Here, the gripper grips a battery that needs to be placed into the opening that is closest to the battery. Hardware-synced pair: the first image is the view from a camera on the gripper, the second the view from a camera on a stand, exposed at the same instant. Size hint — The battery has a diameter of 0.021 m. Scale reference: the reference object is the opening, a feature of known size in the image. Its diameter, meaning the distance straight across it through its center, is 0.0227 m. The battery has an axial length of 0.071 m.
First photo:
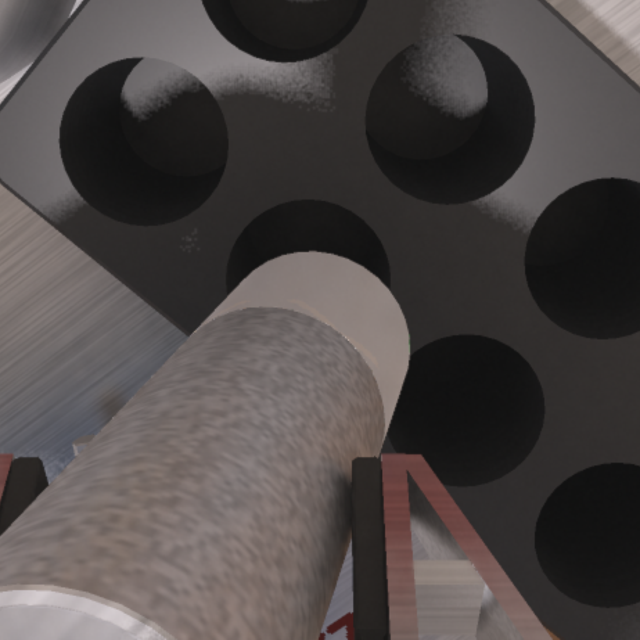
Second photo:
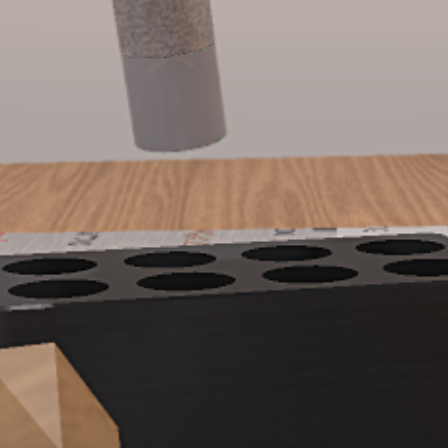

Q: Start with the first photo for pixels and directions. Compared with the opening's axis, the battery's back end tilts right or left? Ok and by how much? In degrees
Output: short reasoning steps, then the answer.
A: Leading end at (315, 343)
50 mm back along its center line: (176, 575)
If it were straight, that would be at (308, 560)
The difference has a component of 133.5 px left
At about 14.82 px/mm, that's 133.5 / 14.82 = 9.0 mm
Its back end leans asin(9.0 / 50) = 10° that way, so its leading end points right
Answer: left, 10 degrees
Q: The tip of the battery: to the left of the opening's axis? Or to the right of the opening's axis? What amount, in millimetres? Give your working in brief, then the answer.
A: Leading end at (315, 343), opening at (308, 280)
Gap along the axis ≈ 32.1 mm
Pushed straight in, it lands at (317, 275)
Its miss has a component of 8.8 px right
Scale that way ≈ 7.29 px/mm
Offset = 8.8 / 7.29 = 1.2 mm
Answer: right, 1.2 mm
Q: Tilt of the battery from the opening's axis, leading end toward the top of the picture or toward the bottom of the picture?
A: up
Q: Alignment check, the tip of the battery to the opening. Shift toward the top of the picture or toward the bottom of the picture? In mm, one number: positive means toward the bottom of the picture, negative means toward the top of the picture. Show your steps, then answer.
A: Leading end at (315, 343), opening at (308, 280)
Gap along the axis ≈ 32.1 mm
Pushed straight in, it lands at (317, 275)
Its miss has a component of 5.2 px toward the top of the picture
Scale that way ≈ 7.09 px/mm
Offset = 5.2 / 7.09 = 0.7 mm
Answer: 0.7
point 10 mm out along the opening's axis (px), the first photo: (307, 299)
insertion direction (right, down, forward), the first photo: [0.00, -0.21, 0.98]
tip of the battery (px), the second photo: (181, 139)
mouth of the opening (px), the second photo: (186, 281)
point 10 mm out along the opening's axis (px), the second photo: (184, 238)
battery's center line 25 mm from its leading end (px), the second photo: (165, 28)
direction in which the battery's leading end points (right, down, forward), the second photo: [0.09, 0.89, 0.44]
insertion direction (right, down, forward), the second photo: [0.01, 0.96, 0.29]
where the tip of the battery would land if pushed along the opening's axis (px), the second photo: (187, 280)
